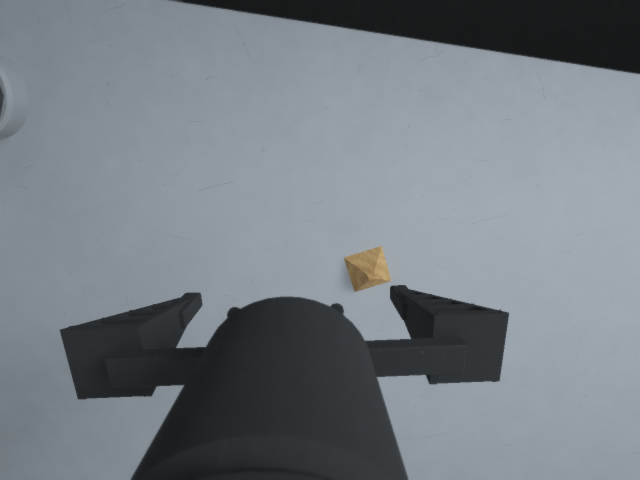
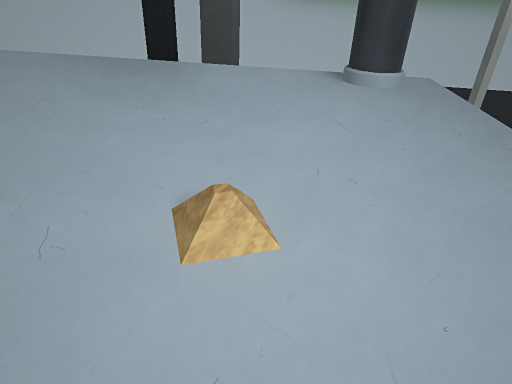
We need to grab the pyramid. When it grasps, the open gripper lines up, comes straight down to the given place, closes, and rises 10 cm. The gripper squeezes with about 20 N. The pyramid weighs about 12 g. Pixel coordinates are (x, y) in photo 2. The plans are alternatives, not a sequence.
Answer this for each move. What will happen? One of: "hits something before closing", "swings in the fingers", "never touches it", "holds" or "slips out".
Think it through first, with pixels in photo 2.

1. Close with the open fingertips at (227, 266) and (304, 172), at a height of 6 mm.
Way in: clear.
The fingers overlap it by 7 mm from their tips.
They meet a corner or a slope.
That's too steep for friction to hold.
Answer: slips out

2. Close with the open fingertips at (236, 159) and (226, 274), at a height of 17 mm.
Way in: clear.
The fingers overlap it by 7 mm from their tips.
They meet a corner or a slope.
That's too steep for friction to hold.
Answer: slips out
